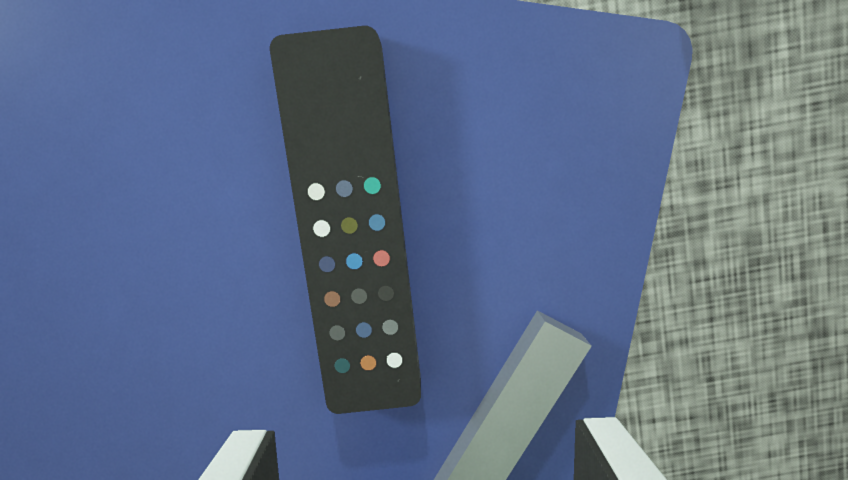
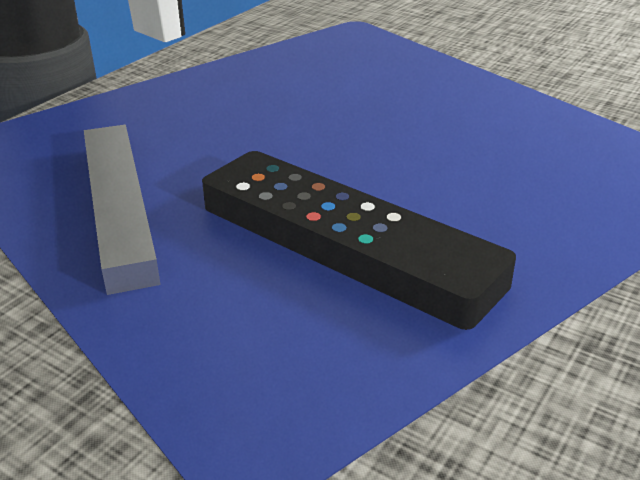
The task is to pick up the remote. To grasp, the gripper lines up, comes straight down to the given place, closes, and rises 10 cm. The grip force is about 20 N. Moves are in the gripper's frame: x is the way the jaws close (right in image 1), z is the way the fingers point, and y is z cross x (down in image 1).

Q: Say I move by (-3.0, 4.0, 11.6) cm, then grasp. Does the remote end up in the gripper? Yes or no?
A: Yes

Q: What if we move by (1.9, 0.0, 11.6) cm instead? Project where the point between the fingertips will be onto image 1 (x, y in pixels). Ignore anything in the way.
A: (461, 306)
